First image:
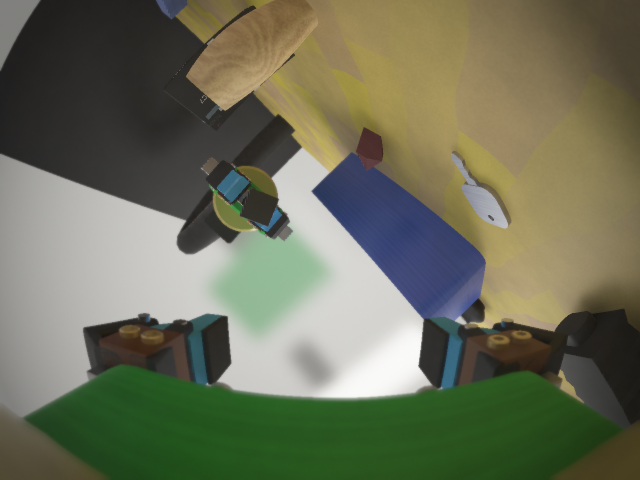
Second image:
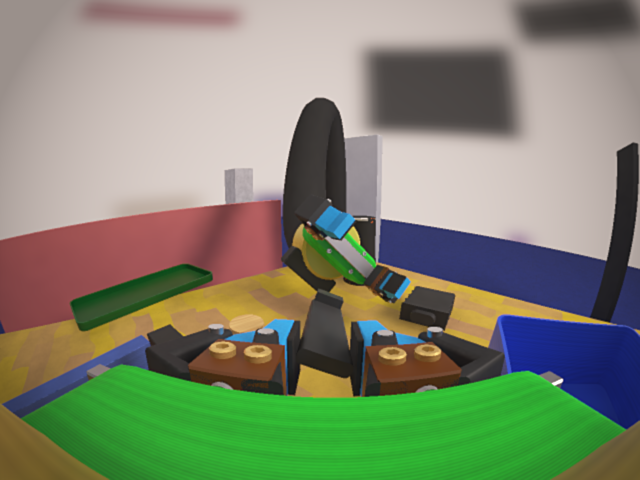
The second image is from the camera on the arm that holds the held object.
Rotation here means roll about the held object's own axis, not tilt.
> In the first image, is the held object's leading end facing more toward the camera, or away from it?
toward
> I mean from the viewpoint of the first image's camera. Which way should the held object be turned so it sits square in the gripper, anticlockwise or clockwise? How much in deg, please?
clockwise, 20.1°
